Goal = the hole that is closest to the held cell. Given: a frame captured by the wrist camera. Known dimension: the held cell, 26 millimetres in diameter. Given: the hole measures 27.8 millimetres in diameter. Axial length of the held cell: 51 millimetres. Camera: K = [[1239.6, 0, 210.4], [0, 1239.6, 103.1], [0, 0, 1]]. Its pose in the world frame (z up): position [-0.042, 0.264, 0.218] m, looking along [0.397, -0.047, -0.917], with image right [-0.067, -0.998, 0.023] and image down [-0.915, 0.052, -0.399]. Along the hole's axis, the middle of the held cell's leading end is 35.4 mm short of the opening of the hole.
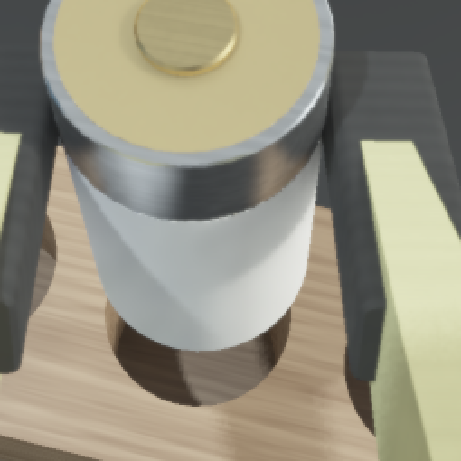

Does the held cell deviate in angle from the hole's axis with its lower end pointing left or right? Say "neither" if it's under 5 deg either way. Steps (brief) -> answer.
Lower end at (202,249)
50 mm back along its center line: (186,32)
If it were straight, that would be at (211,80)
The difference has a component of 25.2 px left
At about 11.51 px/mm, that's 25.2 / 11.51 = 2.2 mm
Its top leans asin(2.2 / 50) = 3° that way, so its lower end points right
=> neither

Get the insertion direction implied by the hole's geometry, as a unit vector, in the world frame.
[0.00, 0.00, -1.00]

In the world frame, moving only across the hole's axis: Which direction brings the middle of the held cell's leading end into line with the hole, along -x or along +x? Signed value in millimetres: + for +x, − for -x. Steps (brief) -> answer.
Move right ≈ 0.0 mm, along [-0.07, -1.00, 0.00]
Move down in the image ≈ -1.0 mm, along [-1.00, 0.07, 0.00]
x: 0.0 × -0.07 + -1.0 × -1.0 = 1.0 mm
=> +1.0

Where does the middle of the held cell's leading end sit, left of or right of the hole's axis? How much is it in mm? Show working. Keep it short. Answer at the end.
Lower end at (202,249), hole at (198,312)
Gap along the axis ≈ 35.4 mm
Pushed straight in, it lands at (198,318)
Its miss has a component of 0.1 px left
Scale that way ≈ 6.7 px/mm
Offset = 0.1 / 6.7 = 0.0 mm
=> 0.0 mm

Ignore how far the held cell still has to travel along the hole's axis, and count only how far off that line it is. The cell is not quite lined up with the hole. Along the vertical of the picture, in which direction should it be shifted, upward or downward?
Upward

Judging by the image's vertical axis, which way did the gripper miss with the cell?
Down

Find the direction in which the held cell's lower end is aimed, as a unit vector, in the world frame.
[-0.10, -0.04, -0.99]

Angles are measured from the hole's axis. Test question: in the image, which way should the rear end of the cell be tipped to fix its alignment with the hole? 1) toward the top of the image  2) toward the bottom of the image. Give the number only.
2

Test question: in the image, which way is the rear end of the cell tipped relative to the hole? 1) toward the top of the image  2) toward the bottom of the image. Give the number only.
1

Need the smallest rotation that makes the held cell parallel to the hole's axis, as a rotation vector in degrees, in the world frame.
[2, -6, 0]
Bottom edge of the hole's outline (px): (197,406)
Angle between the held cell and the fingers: 64 deg
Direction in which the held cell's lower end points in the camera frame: [0.02, 0.48, 0.88]
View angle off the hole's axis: 14 deg
